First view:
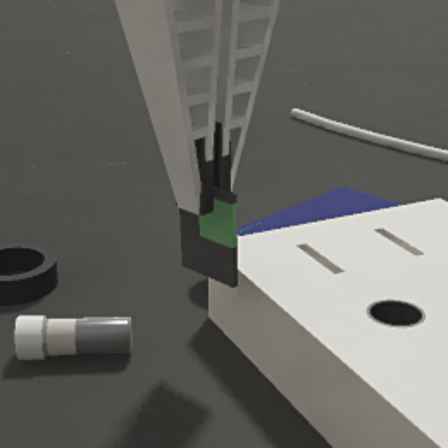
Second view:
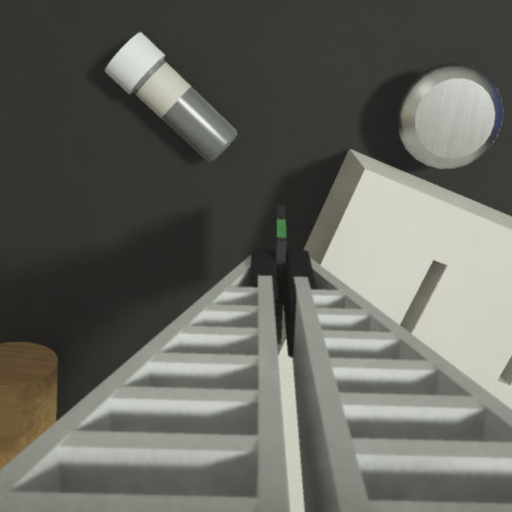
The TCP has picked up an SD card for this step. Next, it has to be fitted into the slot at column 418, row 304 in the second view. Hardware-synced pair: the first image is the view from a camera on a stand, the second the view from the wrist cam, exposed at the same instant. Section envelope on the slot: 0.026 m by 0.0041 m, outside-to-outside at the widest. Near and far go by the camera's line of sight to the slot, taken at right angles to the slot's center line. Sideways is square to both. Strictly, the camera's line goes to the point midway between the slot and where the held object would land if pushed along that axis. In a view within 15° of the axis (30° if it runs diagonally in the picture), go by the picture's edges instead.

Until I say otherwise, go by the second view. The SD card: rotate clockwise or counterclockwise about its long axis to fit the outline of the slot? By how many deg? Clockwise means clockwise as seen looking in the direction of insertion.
20° clockwise
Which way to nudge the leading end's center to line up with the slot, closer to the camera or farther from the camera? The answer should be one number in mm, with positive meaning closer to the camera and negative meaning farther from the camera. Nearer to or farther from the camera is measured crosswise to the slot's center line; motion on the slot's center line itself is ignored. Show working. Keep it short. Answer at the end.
The second view: leading end at x=278, y=248, slot at x=418, y=304
The first view: leading end at x=209, y=276, slot at x=319, y=258
Let g be the gap along the axis, d the offset away from the second view's camera, and s the offset to the right in the second view
s ≈ -30.2 mm
In the second view it looks -30.1 mm out along the axis: 0.46 g + 0.87 d + 0.16 s = -30.1
In the first view it looks -8.1 mm out along the axis: 0.91 g - 0.1 d + 0.41 s = -8.1
Solving: g = 1.4 mm, d = -29.8 mm
Final answer: -29.8
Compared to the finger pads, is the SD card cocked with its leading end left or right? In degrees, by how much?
2° right
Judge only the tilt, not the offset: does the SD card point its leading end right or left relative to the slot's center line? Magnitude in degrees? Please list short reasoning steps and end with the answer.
Leading end at x=278, y=248
30 mm back along its center line: x=278, y=290
If it were straight, that would be at x=282, y=292
The difference has a component of 3.0 px left
At about 4.52 px/mm, that's 3.0 / 4.52 = 0.7 mm
Its tail end leans asin(0.7 / 30) = 1° that way, so its leading end points right
Final answer: 1° right
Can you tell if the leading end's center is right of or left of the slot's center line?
left
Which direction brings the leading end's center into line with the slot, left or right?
right
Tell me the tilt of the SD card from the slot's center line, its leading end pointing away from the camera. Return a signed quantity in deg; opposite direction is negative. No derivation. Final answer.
1
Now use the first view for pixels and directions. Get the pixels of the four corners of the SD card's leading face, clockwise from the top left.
x=182, y=266, x=186, y=264, x=238, y=286, x=233, y=288
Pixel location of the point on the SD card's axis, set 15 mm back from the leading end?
x=208, y=234
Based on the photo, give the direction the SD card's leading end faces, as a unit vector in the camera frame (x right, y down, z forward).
[0.02, 0.89, 0.46]
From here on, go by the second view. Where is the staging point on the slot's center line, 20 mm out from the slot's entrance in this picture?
x=438, y=337
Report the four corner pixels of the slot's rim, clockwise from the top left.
x=433, y=260, x=446, y=265, x=404, y=346, x=391, y=341
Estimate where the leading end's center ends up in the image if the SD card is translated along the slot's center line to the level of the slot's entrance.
x=278, y=246
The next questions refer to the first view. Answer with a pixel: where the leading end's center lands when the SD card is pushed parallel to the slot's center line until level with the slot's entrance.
x=209, y=280
